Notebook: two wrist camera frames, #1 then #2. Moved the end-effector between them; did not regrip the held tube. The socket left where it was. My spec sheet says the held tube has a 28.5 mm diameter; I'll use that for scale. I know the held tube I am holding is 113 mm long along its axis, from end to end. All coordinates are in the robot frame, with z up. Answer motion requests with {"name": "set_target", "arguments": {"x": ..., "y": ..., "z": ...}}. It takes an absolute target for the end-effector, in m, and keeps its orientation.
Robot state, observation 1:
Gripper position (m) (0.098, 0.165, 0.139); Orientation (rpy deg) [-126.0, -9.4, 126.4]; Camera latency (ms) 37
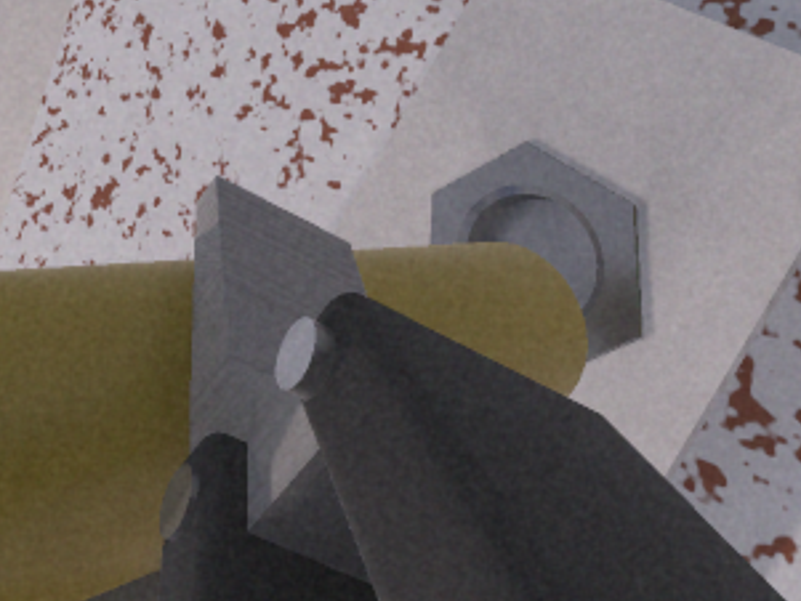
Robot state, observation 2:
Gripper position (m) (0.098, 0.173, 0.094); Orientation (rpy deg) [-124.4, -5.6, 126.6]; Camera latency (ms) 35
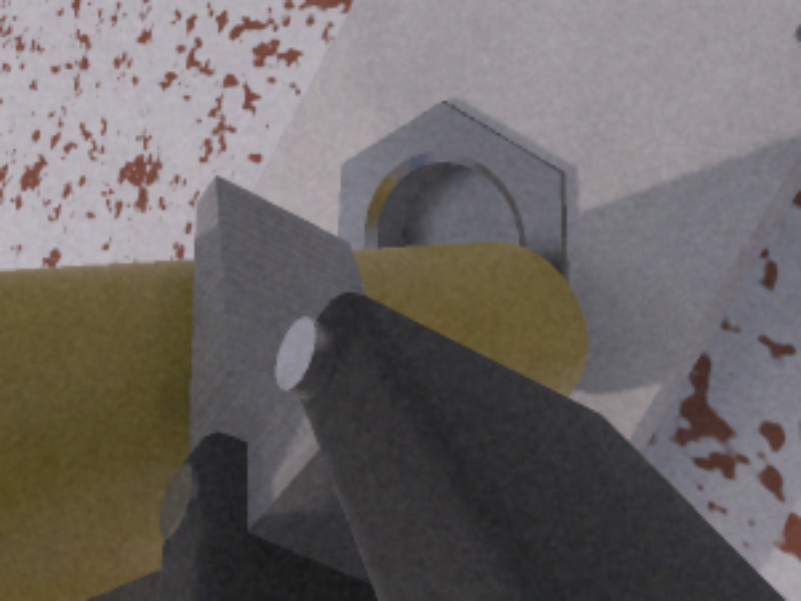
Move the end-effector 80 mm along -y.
{"name": "set_target", "arguments": {"x": 0.098, "y": 0.093, "z": 0.094}}
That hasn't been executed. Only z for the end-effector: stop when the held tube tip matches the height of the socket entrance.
{"name": "set_target", "arguments": {"x": 0.098, "y": 0.173, "z": 0.088}}
